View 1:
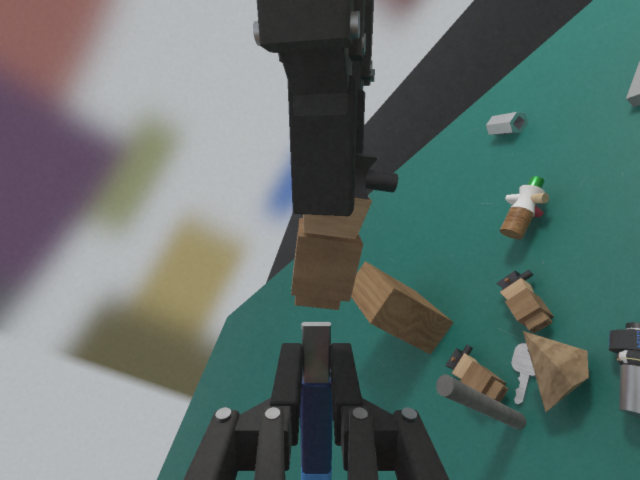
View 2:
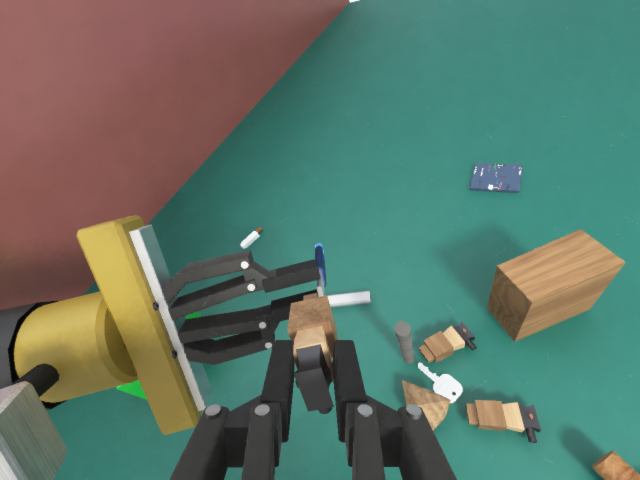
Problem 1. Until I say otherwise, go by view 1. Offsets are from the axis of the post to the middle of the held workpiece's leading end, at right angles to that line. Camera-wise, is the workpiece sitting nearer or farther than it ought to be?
nearer
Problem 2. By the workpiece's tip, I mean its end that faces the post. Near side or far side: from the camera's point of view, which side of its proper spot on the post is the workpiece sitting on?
Near side
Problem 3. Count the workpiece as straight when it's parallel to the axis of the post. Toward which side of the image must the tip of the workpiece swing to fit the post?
Right
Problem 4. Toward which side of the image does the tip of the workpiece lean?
Left
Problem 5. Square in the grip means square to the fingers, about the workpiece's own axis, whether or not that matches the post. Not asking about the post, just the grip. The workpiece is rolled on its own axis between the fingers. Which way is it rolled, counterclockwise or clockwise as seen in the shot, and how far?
Counterclockwise, 15°
